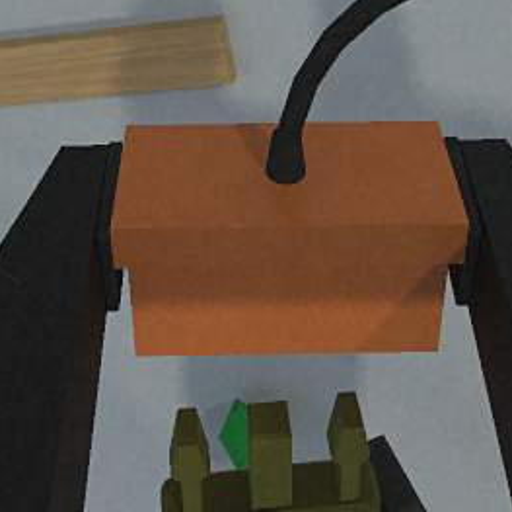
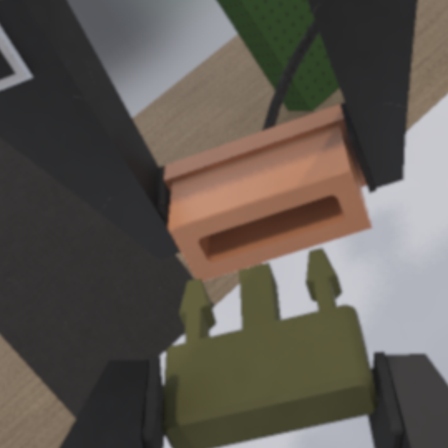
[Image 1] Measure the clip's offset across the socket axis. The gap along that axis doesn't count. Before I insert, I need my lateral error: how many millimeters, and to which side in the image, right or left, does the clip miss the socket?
2.1 mm, left
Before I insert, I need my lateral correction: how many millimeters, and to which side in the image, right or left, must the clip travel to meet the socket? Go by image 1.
2.1 mm, right
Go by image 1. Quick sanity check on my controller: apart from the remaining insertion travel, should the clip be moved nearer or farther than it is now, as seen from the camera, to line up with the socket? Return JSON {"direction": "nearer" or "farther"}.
{"direction": "farther"}
